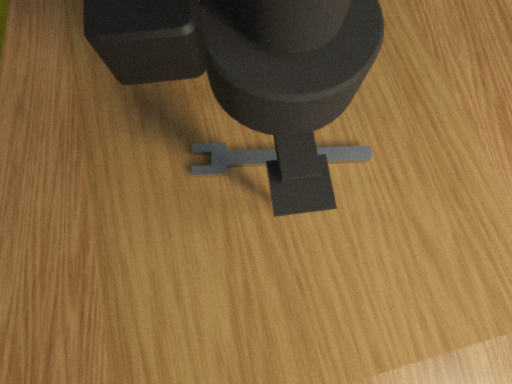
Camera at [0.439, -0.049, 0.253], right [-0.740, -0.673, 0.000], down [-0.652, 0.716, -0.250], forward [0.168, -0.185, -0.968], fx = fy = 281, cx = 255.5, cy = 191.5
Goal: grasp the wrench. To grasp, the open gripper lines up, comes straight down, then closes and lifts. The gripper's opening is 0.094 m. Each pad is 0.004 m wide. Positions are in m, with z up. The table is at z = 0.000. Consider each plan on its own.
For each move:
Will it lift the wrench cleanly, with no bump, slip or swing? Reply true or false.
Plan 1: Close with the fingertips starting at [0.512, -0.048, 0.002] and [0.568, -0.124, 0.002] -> true
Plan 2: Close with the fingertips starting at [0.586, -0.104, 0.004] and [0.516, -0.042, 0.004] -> false
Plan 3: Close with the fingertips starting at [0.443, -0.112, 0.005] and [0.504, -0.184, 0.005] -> true
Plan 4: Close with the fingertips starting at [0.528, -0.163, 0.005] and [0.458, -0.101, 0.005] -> true
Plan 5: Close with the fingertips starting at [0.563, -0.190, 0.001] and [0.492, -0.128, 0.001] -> false
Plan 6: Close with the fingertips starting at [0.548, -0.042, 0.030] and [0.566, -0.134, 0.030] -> false
